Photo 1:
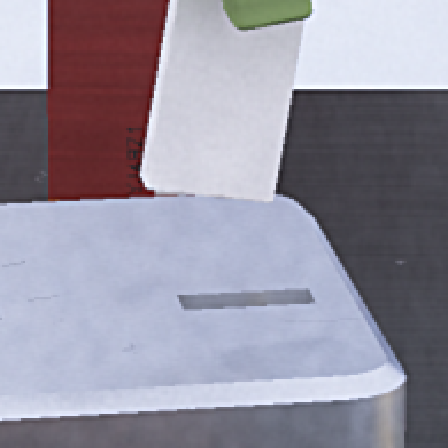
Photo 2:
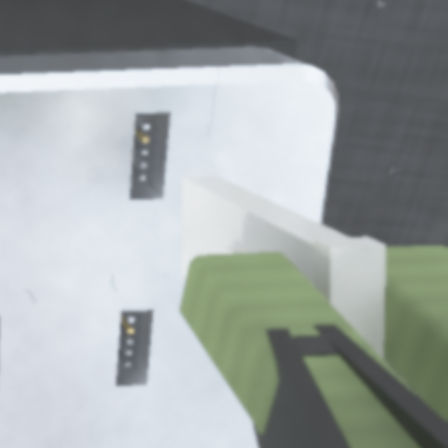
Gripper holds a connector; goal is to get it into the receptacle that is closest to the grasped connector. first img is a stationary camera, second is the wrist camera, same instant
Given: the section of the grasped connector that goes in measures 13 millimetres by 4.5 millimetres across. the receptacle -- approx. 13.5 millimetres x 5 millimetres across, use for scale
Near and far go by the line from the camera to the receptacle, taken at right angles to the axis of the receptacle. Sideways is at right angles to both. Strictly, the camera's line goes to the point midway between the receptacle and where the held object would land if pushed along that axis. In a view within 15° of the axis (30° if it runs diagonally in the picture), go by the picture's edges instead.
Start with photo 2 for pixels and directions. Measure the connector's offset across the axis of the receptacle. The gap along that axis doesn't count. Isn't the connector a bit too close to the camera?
No
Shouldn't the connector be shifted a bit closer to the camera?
Yes
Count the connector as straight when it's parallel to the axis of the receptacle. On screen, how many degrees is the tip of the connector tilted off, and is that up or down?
7°, down
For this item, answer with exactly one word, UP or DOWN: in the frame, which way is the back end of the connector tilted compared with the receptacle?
UP
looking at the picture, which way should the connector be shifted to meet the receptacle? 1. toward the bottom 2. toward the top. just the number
2
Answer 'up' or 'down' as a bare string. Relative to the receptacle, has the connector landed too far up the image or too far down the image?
down
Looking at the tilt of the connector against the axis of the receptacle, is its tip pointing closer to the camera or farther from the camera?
farther
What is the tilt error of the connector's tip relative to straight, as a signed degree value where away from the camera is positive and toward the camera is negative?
+6°
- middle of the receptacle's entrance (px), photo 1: [246, 299]
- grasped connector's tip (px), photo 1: [206, 191]
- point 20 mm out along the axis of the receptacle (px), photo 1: [246, 110]
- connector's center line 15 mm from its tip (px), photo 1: [230, 48]
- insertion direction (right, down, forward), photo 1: [-0.02, 0.98, 0.21]
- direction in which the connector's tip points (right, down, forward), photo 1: [-0.18, 0.97, 0.17]
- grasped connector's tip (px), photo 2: [198, 225]
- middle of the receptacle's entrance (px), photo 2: [149, 156]
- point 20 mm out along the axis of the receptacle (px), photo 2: [231, 226]
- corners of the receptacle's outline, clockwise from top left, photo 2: [135, 113], [171, 111], [163, 199], [128, 200]
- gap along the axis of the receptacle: 12.0 mm
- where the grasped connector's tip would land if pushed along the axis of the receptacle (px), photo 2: [153, 184]
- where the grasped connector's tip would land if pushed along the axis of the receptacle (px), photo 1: [206, 304]
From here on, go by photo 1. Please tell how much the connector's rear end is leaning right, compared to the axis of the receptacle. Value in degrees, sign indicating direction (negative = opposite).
9
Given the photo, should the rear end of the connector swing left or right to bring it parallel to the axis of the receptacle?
left
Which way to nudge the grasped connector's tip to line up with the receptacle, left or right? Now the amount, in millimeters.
right, 4.1 mm
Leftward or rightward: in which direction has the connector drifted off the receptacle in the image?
Leftward
